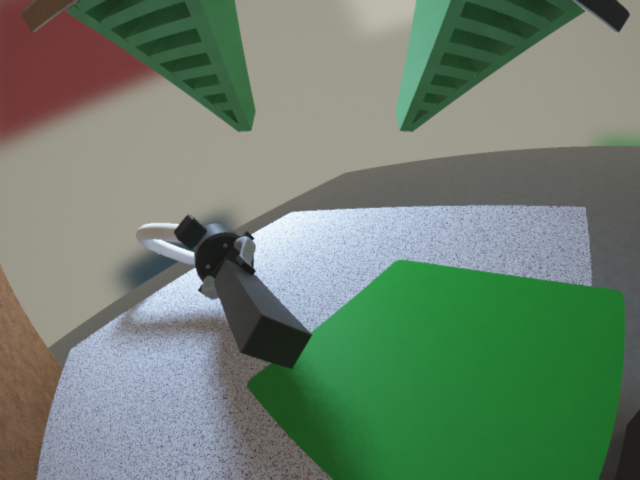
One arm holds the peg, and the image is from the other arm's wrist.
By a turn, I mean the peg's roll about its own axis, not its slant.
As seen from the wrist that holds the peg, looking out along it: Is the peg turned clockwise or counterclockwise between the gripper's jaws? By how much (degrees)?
Clockwise, 11.1 degrees
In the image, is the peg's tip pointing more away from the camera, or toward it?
Toward
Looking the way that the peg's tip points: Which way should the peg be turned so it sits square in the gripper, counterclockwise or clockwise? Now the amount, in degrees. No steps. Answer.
Counterclockwise, 11.1 degrees
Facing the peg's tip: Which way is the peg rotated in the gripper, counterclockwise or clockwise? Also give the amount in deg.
Counterclockwise, 11.1 degrees
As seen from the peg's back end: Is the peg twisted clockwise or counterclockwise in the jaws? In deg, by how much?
Clockwise, 11.1 degrees
